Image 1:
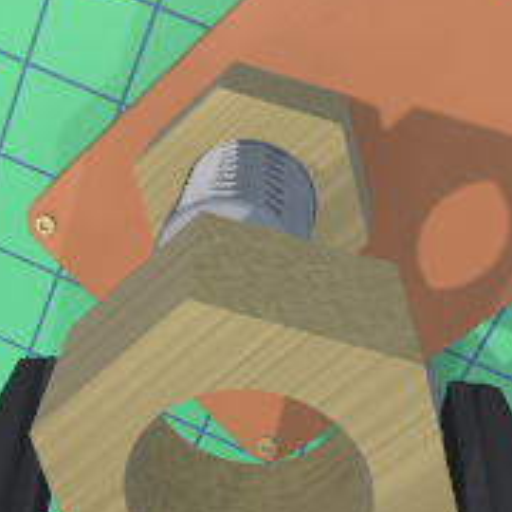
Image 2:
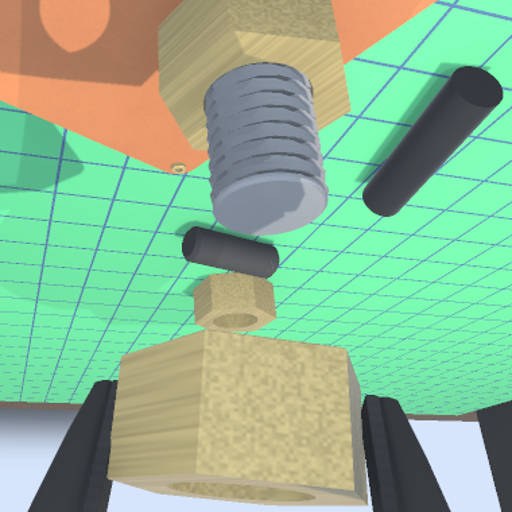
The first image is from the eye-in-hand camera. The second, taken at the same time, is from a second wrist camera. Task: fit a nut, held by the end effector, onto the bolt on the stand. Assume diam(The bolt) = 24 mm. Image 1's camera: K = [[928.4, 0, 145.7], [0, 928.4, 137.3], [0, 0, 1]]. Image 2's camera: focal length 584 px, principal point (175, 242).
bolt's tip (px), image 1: (225, 270)
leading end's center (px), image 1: (250, 377)
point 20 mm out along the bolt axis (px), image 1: (202, 336)
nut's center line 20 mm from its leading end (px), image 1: (246, 493)
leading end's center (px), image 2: (243, 370)
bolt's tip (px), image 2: (270, 210)
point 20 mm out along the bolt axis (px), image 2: (280, 303)
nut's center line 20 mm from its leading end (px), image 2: (240, 489)
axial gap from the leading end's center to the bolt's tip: 31.7 mm
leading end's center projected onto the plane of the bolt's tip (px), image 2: (231, 217)
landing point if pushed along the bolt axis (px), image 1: (276, 263)
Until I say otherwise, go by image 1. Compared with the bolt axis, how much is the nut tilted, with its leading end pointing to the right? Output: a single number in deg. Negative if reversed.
-6
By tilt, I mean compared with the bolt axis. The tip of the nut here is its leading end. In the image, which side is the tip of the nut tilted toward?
Left
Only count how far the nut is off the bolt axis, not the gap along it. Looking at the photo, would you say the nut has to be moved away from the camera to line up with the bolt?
Yes
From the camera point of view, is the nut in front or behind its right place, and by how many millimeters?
In front, 3.7 mm
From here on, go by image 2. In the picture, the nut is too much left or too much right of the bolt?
Too much left
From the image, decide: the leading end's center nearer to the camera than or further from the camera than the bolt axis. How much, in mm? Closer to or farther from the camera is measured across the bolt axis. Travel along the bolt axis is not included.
further, 1.5 mm
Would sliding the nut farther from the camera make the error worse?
Yes
